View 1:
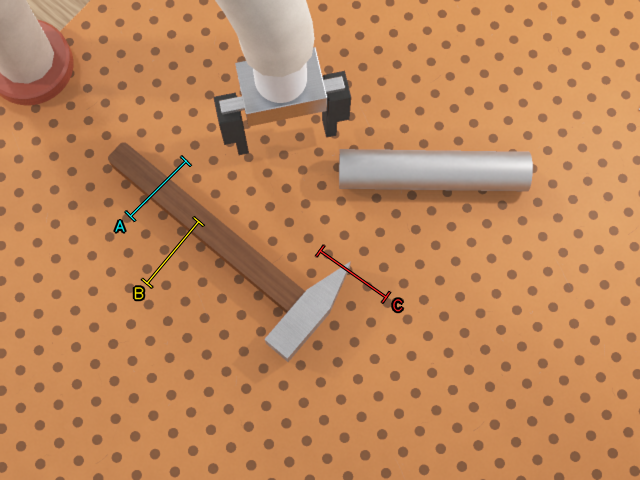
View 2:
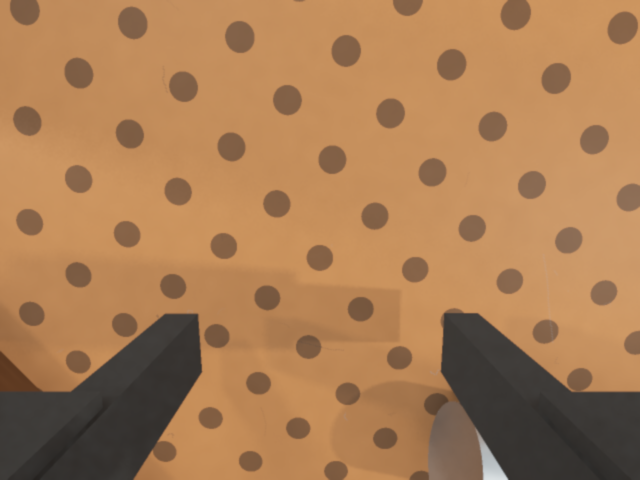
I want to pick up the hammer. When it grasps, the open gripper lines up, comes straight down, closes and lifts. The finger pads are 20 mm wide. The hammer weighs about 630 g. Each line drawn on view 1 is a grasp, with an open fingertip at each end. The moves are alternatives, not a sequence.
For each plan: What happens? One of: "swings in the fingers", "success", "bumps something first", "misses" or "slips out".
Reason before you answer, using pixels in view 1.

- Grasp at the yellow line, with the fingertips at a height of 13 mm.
Open fingertips: [147, 283] and [198, 221]
Way in: a finger hits the hammer at [190, 213].
Answer: bumps something first

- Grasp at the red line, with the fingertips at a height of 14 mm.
Open fingertips: [320, 250] and [386, 297]
Way in: clear.
The fingers overlap it by 14 mm from their tips.
Width at the pads: 8 mm
Once gripped, the pads press on it about 15° from head-on.
Weight: about 630 g
Center of mass: [293, 304], 60 mm horizontally from the middle of where it's gripped
That's more twist than the pads can resist.
Answer: swings in the fingers
